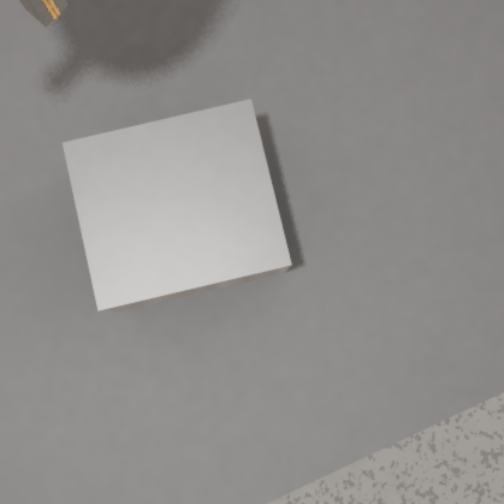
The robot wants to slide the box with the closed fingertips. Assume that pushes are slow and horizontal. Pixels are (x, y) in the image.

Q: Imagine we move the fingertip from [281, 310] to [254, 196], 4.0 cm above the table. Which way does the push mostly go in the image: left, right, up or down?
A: up

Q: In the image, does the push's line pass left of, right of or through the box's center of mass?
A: Right of it

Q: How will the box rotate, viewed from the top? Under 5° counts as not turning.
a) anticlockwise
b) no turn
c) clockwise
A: a
